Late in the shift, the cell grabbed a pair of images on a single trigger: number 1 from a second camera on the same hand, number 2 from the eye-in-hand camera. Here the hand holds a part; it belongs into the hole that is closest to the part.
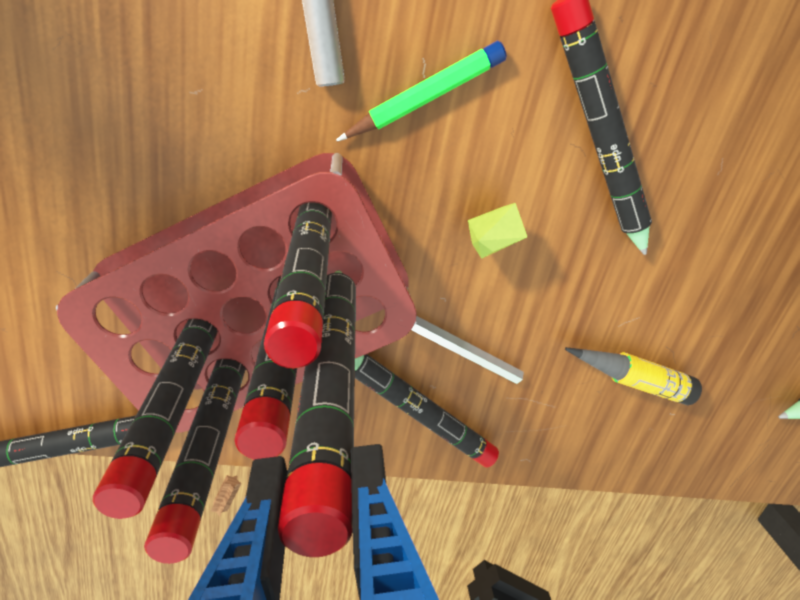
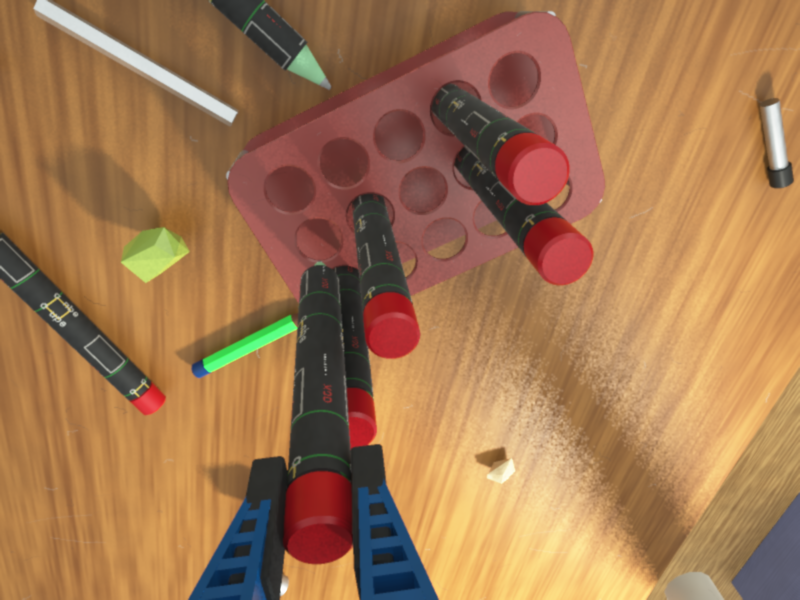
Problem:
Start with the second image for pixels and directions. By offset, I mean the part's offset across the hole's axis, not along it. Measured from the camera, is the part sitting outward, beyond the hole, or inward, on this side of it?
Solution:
Outward
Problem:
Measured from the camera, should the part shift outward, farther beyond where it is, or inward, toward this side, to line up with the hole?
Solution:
Inward
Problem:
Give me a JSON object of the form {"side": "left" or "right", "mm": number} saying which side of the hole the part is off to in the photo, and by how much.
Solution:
{"side": "right", "mm": 1}
